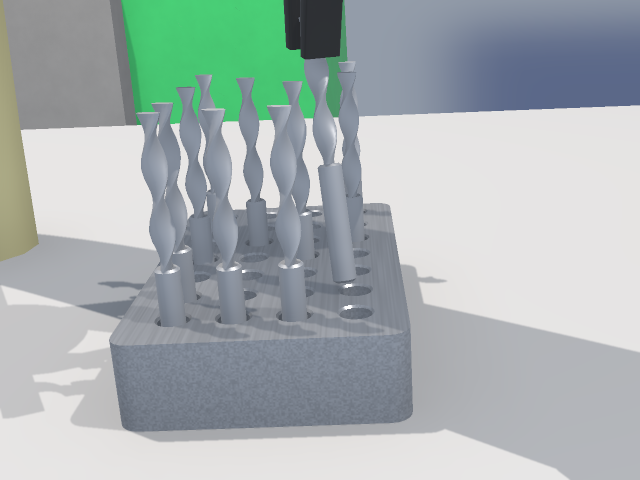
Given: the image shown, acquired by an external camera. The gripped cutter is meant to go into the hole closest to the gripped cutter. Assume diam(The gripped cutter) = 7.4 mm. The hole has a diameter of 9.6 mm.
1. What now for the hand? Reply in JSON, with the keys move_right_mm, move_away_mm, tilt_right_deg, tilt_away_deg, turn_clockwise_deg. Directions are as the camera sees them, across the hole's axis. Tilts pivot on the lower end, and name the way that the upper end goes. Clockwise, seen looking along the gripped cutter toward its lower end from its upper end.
{"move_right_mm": 3.1, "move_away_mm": 0.8, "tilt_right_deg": 5, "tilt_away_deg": -12, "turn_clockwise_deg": 0}
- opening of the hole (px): [355, 289]
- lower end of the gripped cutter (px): [345, 281]
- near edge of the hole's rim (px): [355, 295]
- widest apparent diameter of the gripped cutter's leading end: 19 px
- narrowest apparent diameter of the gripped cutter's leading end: 3 px
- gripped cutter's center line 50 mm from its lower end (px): [323, 118]
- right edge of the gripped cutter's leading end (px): [354, 280]
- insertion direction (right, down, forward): [0.06, 0.95, 0.30]
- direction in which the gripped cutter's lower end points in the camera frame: [0.14, 0.99, 0.10]
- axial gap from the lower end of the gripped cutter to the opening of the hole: 3 mm
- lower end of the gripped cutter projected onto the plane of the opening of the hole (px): [345, 291]
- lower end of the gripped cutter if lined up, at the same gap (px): [355, 279]
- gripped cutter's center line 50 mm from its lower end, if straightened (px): [336, 119]
